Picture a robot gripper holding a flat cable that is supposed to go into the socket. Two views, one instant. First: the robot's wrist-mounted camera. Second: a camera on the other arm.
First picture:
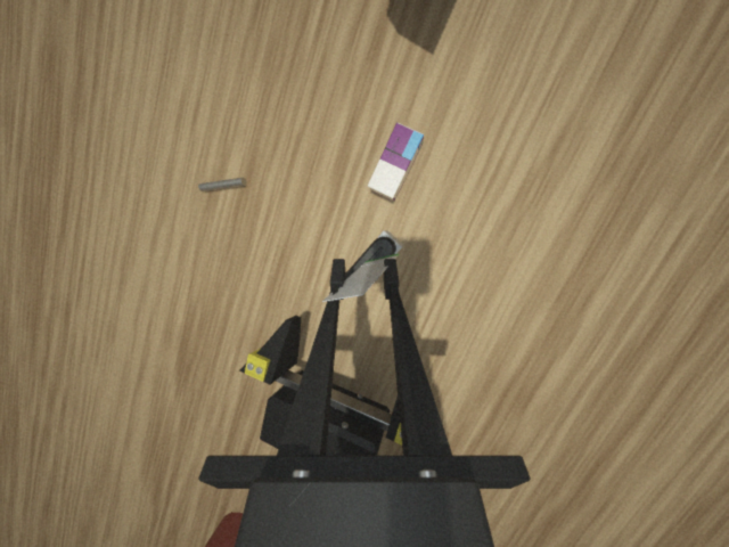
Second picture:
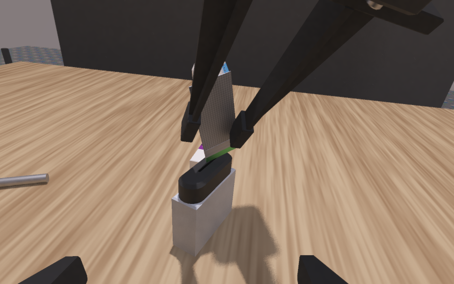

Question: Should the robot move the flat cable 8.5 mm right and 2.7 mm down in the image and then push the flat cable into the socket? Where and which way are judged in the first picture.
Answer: No. That move goes the wrong way. Tilt the flat cable's rear end 13 degrees right and 15 degrees up in the image, pivoting on its tip. Roll it 32 degrees counterclockwise, as seen from its rear end. Shift the flat cable 8.5 mm left and 2.7 mm down in the image. Then push it straight in.

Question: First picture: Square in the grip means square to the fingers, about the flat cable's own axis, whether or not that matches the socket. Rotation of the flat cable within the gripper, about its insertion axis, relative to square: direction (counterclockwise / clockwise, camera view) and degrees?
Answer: counterclockwise, 22°

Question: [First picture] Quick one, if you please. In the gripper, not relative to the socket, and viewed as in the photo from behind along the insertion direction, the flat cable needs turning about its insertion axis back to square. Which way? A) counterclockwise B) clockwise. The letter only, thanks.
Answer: B
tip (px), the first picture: (382, 257)
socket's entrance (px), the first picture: (369, 261)
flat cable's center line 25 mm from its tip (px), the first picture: (366, 273)
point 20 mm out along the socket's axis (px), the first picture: (364, 264)
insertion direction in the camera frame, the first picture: [0.18, -0.15, 0.97]
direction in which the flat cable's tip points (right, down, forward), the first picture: [0.40, -0.39, 0.83]
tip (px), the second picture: (222, 154)
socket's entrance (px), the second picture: (209, 162)
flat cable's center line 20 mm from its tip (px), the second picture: (218, 131)
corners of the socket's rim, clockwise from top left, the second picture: (197, 170), (218, 153), (220, 154), (199, 171)
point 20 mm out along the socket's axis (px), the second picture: (211, 133)
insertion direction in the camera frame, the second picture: [-0.07, 0.89, 0.45]
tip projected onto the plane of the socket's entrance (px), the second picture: (222, 159)
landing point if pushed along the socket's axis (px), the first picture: (382, 257)

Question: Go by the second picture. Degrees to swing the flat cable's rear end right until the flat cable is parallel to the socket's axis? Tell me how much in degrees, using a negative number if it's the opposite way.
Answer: 10

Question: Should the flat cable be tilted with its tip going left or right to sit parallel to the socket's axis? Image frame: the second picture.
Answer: left
